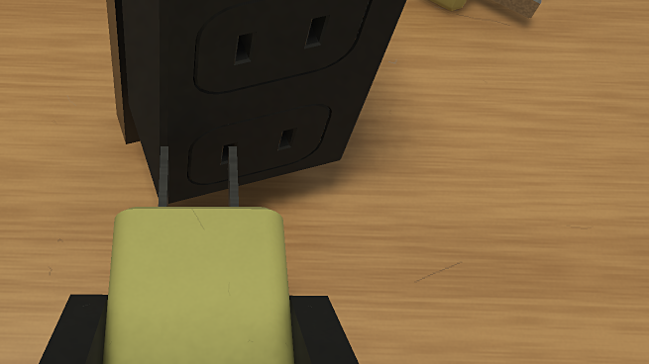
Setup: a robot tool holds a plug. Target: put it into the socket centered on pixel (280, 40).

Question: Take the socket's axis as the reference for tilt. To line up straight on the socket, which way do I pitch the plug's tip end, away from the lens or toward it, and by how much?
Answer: Toward the lens, 17°
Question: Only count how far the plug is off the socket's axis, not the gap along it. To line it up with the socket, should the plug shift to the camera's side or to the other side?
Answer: the camera's side
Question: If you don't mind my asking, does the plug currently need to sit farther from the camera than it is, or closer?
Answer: closer
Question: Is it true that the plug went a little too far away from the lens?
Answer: Yes
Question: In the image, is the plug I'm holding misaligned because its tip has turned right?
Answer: Yes
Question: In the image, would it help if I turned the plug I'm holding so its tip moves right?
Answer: No
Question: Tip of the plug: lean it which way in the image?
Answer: Left
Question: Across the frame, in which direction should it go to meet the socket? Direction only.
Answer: right
